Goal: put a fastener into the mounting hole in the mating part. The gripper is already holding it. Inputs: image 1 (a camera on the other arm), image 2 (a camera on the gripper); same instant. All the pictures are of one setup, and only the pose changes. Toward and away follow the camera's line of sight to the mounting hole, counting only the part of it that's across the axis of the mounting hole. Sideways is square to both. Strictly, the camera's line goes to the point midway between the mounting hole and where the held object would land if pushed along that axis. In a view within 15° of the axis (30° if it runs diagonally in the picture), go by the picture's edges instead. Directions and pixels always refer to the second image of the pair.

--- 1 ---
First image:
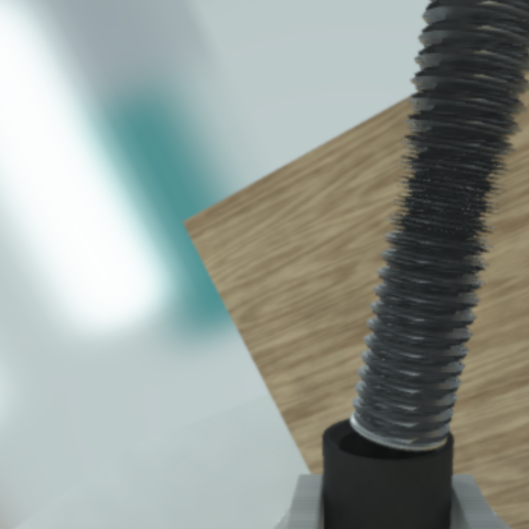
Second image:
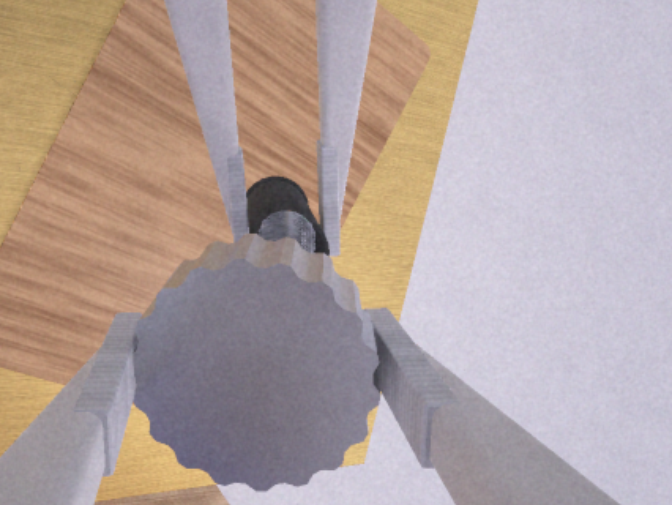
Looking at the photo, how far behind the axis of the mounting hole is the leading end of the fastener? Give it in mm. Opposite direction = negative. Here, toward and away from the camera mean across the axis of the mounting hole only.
-8
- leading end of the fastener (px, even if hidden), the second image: x=286, y=237
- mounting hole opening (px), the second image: x=290, y=253
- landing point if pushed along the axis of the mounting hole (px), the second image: x=285, y=233
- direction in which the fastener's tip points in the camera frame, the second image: [0.15, -0.24, 0.96]
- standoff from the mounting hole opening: 4 mm

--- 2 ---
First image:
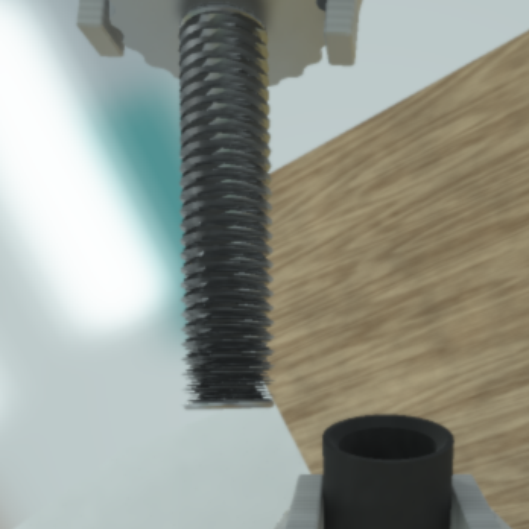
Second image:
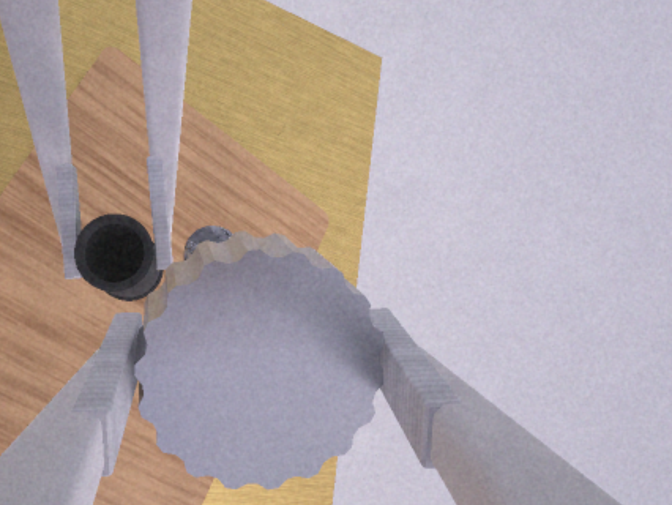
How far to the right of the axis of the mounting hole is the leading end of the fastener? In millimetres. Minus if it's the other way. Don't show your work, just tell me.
34
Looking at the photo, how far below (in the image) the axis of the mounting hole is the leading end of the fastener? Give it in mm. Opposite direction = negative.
0
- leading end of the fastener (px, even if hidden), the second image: x=211, y=252
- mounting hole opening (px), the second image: x=114, y=252
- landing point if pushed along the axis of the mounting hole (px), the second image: x=210, y=253
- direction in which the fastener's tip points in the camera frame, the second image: [-0.13, -0.18, 0.98]
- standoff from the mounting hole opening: 5 mm

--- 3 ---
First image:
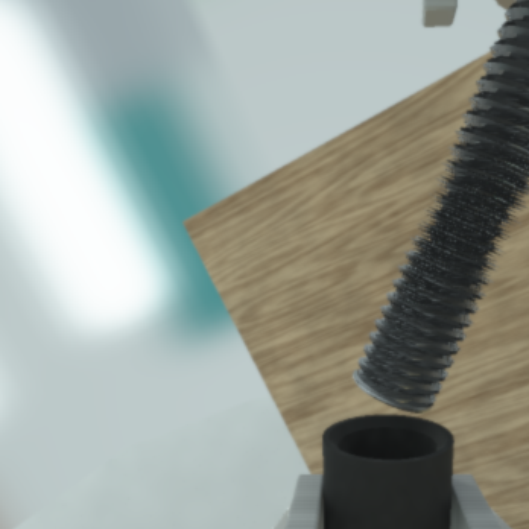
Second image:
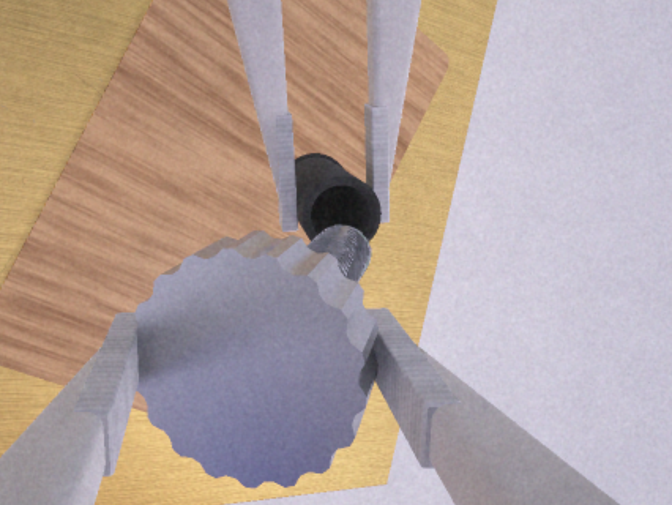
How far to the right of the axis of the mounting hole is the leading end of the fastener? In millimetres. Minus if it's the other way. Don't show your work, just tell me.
0
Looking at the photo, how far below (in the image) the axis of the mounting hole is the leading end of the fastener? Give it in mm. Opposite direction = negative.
11
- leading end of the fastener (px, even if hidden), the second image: x=342, y=252
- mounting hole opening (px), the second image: x=341, y=215
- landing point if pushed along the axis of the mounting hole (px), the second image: x=339, y=247
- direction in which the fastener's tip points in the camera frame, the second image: [0.35, -0.18, 0.92]
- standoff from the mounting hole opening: 6 mm

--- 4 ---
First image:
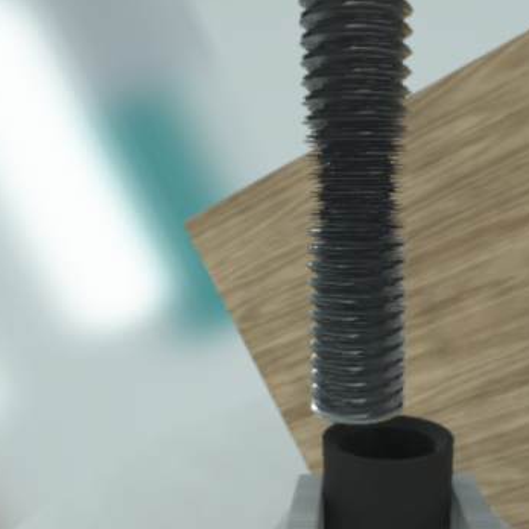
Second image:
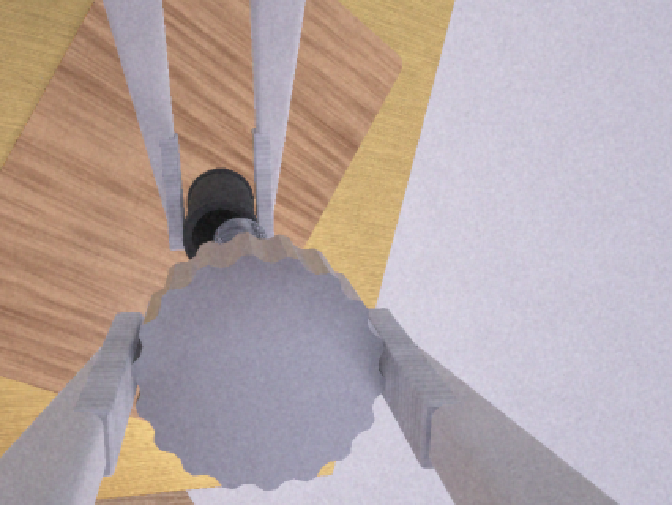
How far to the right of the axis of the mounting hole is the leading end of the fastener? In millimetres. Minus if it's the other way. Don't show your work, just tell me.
6
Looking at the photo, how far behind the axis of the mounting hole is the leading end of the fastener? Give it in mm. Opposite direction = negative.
1
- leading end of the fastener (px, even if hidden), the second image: x=239, y=244
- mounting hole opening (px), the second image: x=221, y=239
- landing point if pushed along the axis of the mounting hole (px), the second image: x=239, y=239
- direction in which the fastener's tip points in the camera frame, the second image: [-0.03, -0.21, 0.98]
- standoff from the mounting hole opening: 6 mm

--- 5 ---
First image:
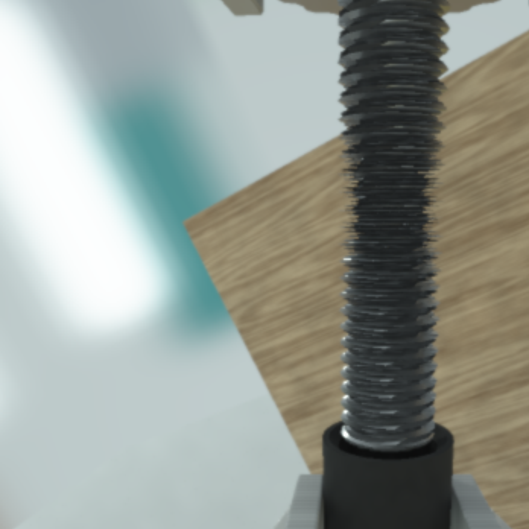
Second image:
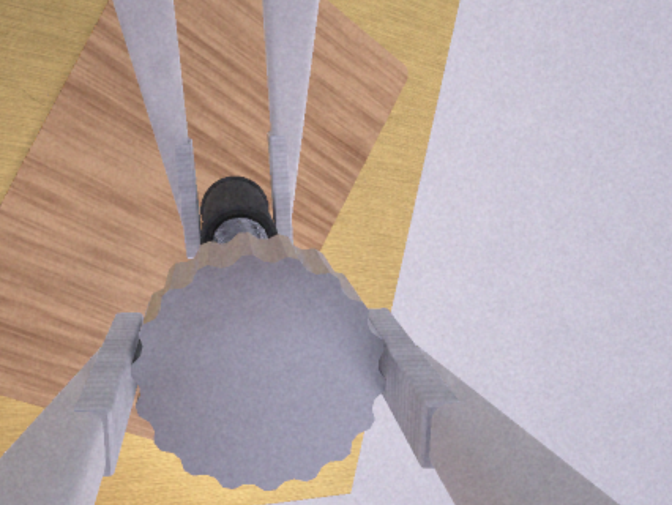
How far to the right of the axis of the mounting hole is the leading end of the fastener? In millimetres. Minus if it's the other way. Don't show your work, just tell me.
0
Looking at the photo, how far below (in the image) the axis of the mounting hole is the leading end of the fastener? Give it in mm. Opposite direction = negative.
0
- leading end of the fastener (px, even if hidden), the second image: x=239, y=244
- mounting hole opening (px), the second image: x=239, y=244
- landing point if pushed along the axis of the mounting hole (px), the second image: x=239, y=244
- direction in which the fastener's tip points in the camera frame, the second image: [-0.03, -0.21, 0.98]
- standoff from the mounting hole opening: 0 mm
